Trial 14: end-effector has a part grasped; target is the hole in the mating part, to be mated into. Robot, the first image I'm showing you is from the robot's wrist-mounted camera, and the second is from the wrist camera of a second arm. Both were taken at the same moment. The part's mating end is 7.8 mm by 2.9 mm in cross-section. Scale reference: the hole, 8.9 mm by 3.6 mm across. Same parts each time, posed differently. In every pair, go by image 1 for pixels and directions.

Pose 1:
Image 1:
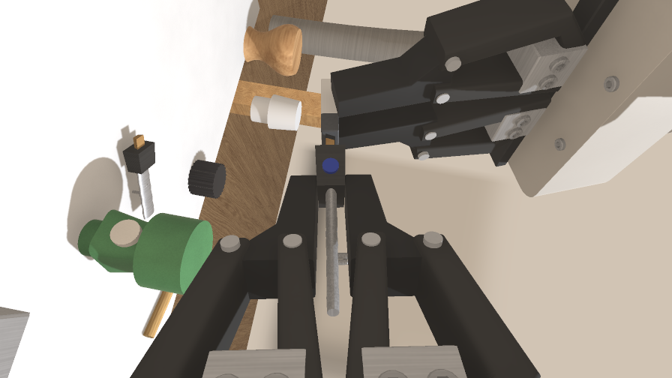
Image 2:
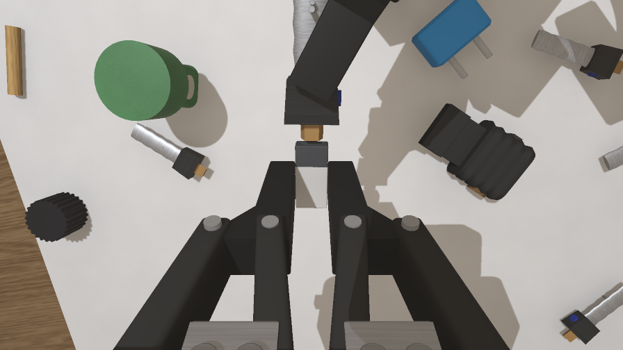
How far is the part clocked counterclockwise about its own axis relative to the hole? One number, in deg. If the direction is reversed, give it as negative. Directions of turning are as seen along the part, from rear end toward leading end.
0
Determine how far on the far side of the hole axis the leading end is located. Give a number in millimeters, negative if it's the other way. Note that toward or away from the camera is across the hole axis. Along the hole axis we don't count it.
0
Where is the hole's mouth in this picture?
(330, 140)
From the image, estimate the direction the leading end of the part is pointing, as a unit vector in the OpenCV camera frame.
[-0.02, -0.88, 0.47]

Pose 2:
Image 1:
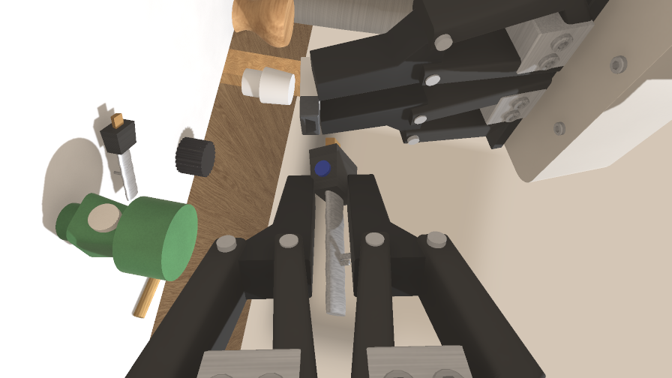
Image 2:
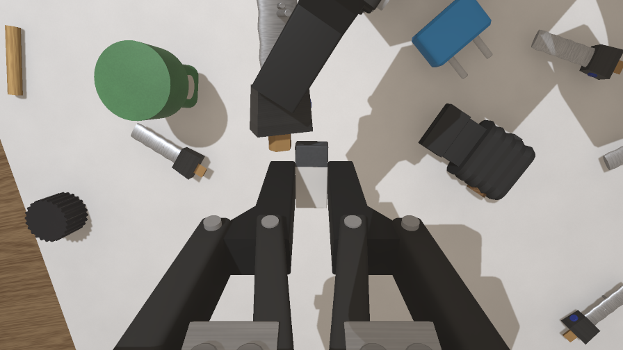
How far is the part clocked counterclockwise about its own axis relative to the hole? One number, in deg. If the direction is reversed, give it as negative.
24
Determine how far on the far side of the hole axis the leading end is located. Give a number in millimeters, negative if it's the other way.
10
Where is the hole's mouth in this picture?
(310, 126)
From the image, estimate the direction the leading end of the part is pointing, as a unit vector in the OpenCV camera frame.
[-0.01, -0.91, 0.41]

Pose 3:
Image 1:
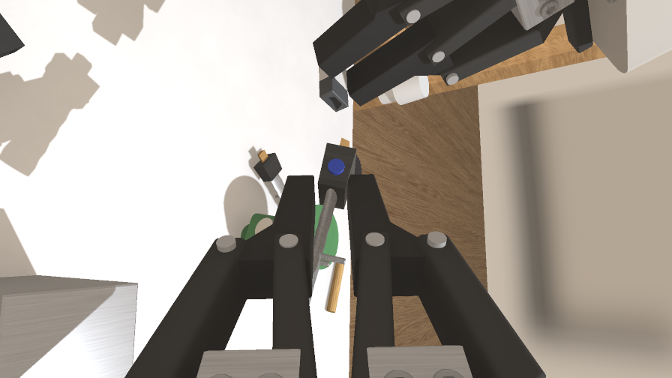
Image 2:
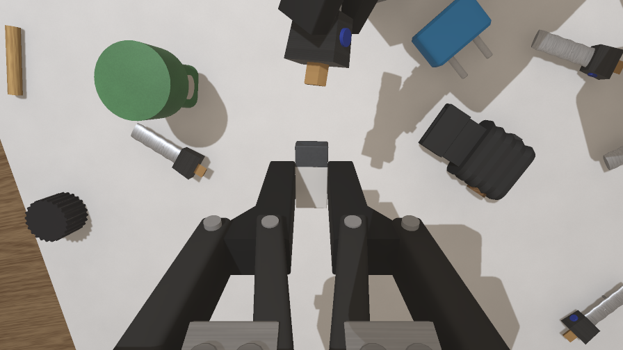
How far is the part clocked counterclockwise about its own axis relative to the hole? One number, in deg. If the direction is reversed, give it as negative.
-34
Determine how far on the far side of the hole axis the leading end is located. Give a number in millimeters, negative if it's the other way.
-2
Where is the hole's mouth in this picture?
(334, 102)
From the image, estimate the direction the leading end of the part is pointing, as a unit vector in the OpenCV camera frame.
[0.23, -0.87, 0.44]
